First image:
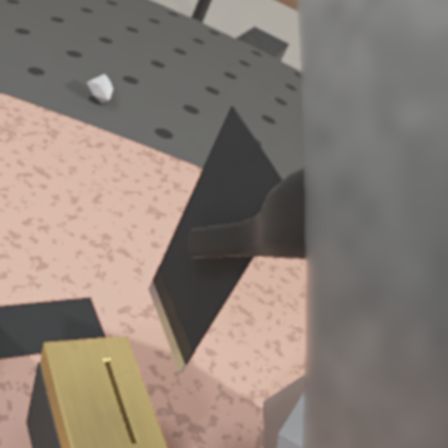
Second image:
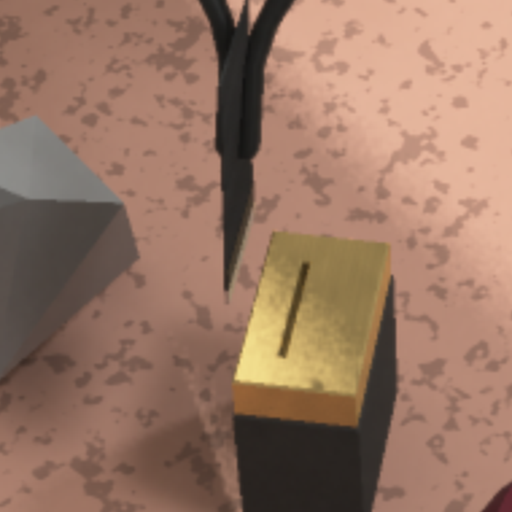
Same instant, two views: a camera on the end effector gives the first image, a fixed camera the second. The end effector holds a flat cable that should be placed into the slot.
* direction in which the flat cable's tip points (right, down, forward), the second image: [-0.05, 0.72, 0.69]
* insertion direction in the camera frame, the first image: [-0.36, 0.68, 0.64]
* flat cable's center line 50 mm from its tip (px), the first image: (241, 180)
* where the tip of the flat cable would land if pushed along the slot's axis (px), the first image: (141, 374)
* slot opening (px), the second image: (293, 308)
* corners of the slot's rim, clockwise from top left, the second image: (302, 261), (309, 261), (285, 357), (277, 356)
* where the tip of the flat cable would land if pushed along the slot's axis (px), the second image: (246, 329)
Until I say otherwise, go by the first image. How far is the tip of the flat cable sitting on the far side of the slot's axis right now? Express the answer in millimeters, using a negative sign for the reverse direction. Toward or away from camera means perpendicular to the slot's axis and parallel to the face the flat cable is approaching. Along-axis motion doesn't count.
10.9
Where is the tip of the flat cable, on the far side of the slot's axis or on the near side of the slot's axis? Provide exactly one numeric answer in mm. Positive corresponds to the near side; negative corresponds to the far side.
-10.9
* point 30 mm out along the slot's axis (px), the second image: (286, 211)
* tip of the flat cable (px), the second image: (239, 258)
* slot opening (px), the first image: (120, 399)
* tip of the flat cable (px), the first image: (164, 328)
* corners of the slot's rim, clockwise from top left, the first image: (104, 360), (109, 359), (137, 442), (131, 443)
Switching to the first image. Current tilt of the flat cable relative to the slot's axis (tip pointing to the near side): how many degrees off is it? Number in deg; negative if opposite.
-3
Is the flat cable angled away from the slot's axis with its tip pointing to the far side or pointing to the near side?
far side
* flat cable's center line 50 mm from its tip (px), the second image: (234, 74)
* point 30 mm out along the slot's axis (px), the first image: (150, 335)
